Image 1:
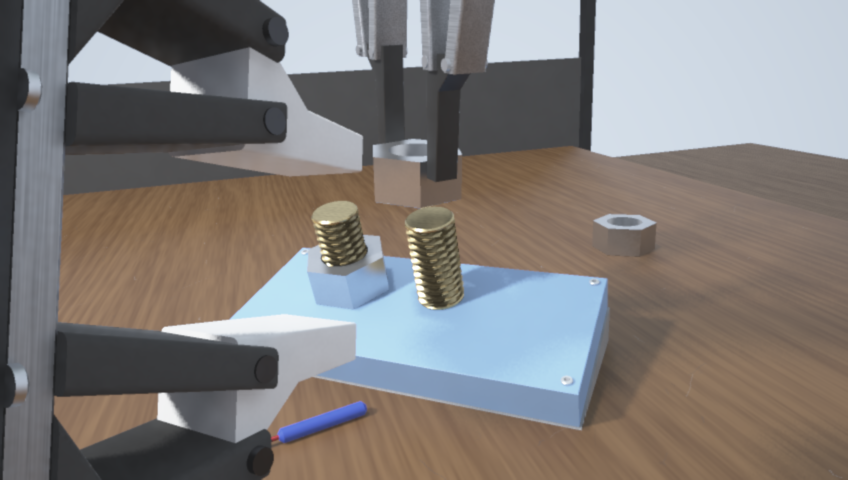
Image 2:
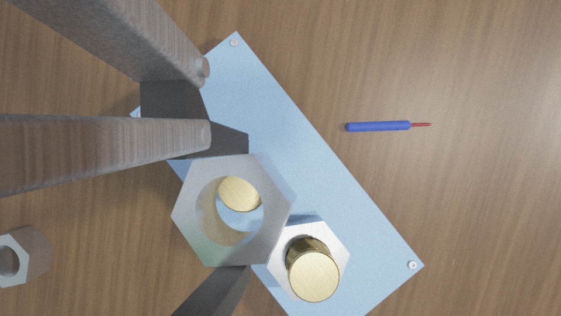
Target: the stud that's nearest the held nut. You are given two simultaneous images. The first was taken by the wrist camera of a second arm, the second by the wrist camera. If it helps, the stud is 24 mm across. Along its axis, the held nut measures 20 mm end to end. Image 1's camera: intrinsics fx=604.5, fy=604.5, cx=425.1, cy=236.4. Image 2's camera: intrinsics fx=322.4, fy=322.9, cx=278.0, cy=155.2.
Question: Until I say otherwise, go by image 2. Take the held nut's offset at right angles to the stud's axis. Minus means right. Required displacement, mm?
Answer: 1.9 mm

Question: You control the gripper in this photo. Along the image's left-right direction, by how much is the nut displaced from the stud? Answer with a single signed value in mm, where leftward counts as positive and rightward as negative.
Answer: -1.9 mm

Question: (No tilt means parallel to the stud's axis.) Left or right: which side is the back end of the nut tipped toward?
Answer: Left

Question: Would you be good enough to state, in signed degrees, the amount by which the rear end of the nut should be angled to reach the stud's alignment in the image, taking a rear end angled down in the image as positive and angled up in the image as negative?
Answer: -3°

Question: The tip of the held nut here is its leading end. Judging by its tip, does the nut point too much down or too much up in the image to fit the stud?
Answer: up

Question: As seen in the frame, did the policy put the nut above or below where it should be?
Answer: Below
